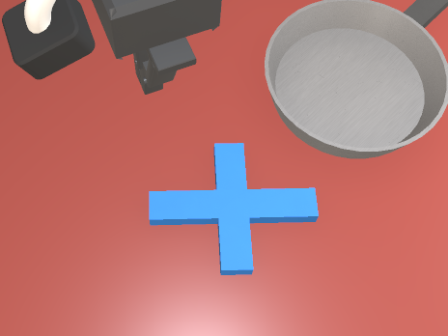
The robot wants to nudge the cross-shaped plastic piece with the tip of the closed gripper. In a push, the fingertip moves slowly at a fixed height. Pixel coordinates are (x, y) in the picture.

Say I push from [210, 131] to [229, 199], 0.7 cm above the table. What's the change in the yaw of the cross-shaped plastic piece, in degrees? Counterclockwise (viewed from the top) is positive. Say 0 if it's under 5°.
0
